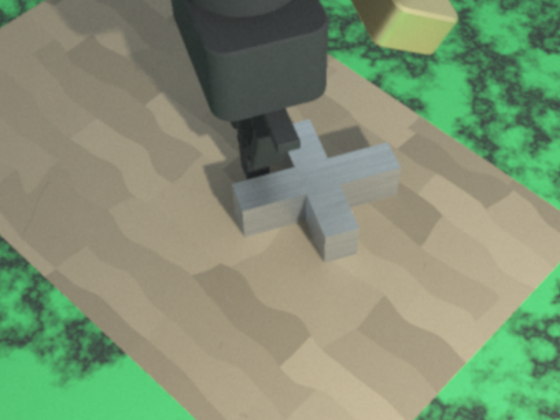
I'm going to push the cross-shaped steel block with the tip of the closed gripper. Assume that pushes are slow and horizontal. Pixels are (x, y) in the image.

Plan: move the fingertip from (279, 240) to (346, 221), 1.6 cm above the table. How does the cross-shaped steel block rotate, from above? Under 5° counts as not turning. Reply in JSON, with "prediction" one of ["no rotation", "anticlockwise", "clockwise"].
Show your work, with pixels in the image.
In the image, it goes mostly right.
The center of mass is at (316, 189).
The push's line passes below the center of mass.
Pushing right, below the center of mass, turns it counterclockwise.
Answer: {"prediction": "anticlockwise"}
